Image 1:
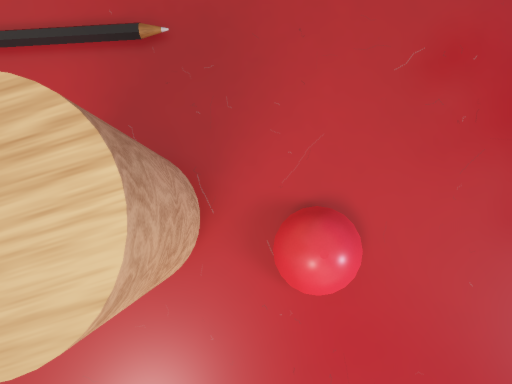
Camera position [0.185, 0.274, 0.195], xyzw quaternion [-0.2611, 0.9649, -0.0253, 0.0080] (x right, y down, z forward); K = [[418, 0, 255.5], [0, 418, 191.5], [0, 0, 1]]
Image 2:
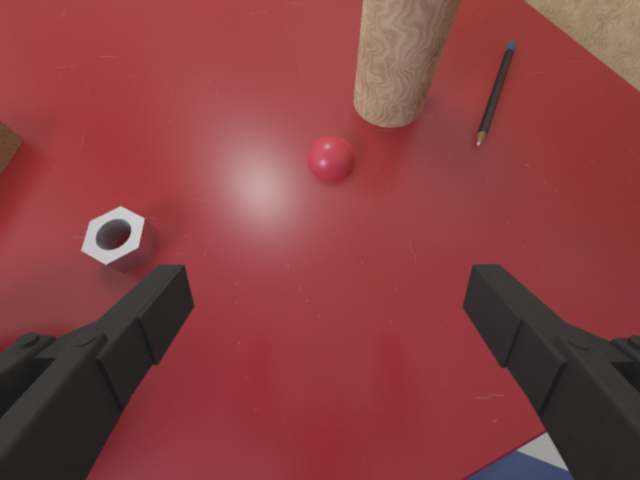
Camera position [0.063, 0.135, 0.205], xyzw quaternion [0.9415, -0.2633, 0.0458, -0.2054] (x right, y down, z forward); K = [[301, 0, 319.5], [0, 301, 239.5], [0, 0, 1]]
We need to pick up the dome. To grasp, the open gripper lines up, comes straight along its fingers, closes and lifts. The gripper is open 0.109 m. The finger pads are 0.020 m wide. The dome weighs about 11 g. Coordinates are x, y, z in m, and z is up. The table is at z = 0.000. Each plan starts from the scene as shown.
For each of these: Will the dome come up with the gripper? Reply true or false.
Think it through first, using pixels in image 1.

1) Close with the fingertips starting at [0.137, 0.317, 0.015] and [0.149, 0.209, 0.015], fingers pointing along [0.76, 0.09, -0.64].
Open fingertips: [305, 360] and [404, 126]
Their height above the table: 0.015 m
Way in: clear.
The fingers overlap it by 0.002 m from their tips.
They only catch its edge, so the first finger pushes it aside.
Answer: false

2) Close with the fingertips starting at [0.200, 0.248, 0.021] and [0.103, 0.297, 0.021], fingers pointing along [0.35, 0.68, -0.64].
Open fingertips: [258, 142] and [402, 365]
Their height above the table: 0.021 m
Way in: clear.
The fingers overlap it by 0.005 m from their tips.
They meet a corner or a slope.
That's too steep for friction to hold.
Answer: false
